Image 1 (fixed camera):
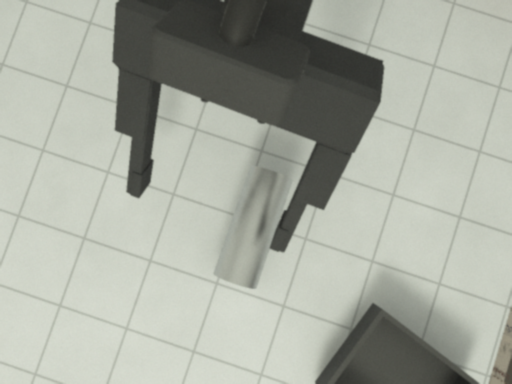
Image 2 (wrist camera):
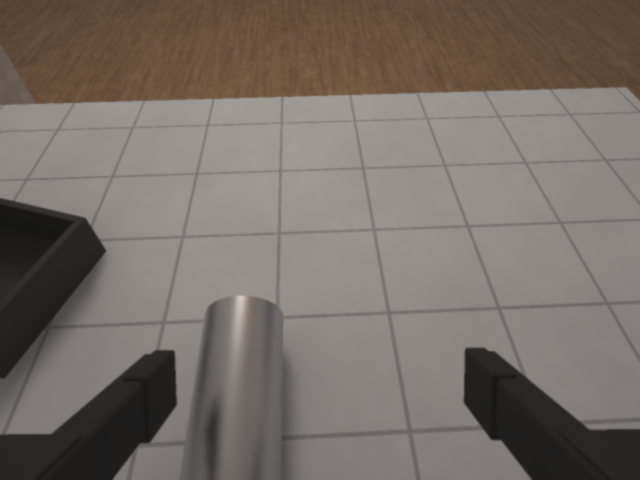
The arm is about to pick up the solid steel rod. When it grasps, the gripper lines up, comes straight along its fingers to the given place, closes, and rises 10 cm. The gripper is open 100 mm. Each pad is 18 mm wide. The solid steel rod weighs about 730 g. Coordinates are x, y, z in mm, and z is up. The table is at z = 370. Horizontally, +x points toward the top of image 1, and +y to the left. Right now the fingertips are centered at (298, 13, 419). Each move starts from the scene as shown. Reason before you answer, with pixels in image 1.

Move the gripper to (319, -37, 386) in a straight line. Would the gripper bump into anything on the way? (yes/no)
Path of the gripper's tip: (208, 214) to (275, 188)
Height above the table: 49 mm to 16 mm
Nothing is in the way.
Answer: no

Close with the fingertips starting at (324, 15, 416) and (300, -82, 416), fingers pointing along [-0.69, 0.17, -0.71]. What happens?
Open fingertips: (207, 178) and (338, 211)
Their height above the table: 46 mm
Way in: clear.
Between the pads: nothing. They close 5 mm short of it.
Answer: The fingers miss it, and close on air.

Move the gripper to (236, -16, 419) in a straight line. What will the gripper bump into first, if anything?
Path of the gripper's tip: (208, 214) to (248, 300)
Height above the table: 49 mm to 49 mm
Nothing is in the way.
Answer: Nothing

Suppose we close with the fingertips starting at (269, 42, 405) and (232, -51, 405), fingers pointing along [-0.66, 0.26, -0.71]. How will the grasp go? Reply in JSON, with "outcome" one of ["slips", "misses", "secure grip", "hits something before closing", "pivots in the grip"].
Open fingertips: (173, 252) and (295, 302)
Their height above the table: 35 mm
Way in: clear.
The fingers overlap it by 11 mm from their tips.
They meet a corner or a slope.
That's too steep for friction to hold.
Answer: {"outcome": "slips"}

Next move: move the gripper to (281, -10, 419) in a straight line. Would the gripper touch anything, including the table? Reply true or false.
Path of the gripper's tip: (208, 214) to (239, 237)
Height above the table: 49 mm to 49 mm
Nothing is in the way.
Answer: false
